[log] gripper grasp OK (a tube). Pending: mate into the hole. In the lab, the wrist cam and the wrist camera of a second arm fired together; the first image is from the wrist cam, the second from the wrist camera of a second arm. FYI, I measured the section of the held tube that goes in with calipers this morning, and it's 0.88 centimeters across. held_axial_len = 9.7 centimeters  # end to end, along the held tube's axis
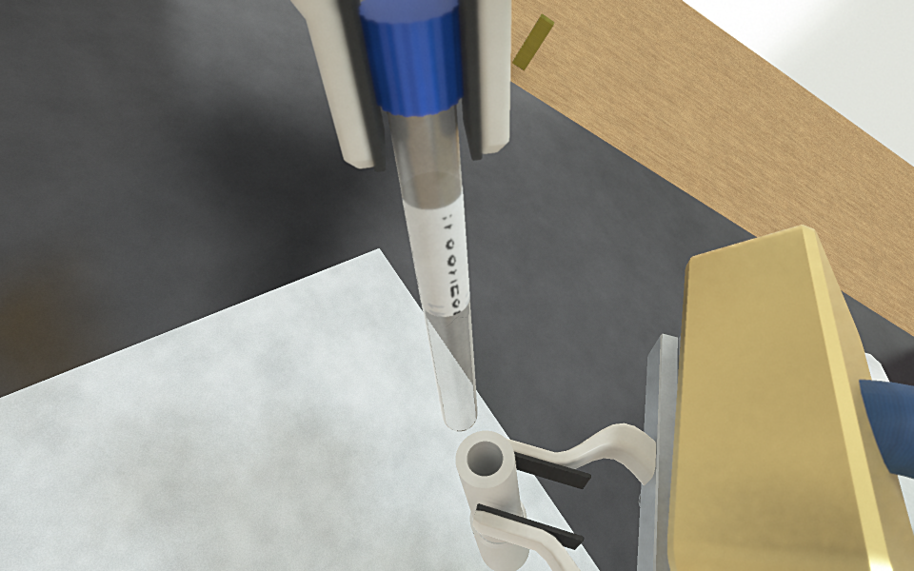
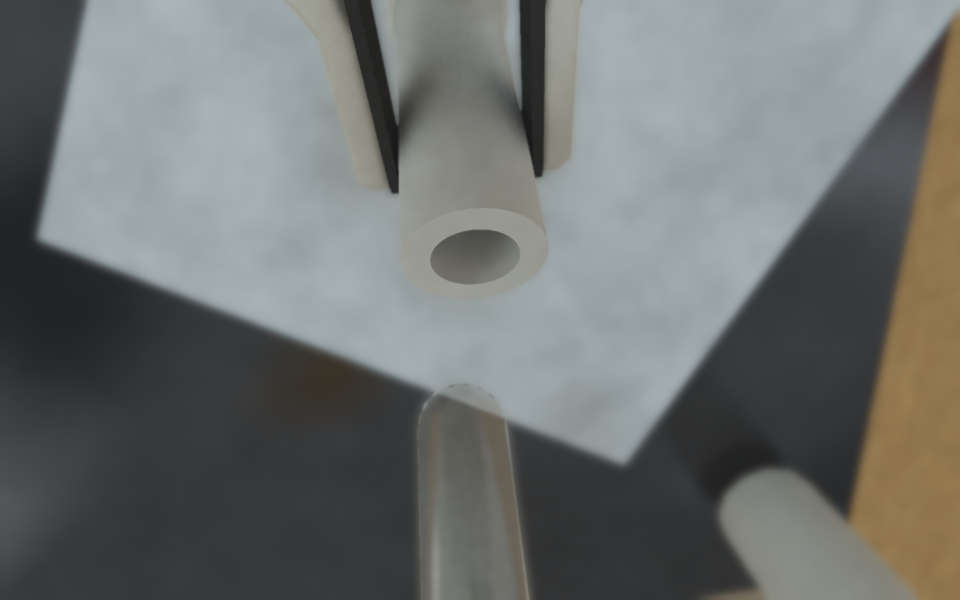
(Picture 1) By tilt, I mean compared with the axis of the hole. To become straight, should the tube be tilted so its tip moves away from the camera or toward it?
It should be tilted so its tip moves toward the camera.

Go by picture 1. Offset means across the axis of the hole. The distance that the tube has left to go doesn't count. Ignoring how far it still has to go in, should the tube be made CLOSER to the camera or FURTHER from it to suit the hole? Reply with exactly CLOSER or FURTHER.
CLOSER

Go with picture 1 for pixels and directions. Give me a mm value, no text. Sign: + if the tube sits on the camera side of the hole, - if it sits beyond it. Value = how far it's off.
-5.5

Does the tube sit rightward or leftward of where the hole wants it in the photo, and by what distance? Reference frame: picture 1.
Leftward, 3.7 mm

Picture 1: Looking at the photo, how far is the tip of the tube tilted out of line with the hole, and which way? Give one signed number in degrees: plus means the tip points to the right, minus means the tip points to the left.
-4°

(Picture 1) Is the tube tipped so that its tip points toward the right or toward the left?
Its tip points toward the left.
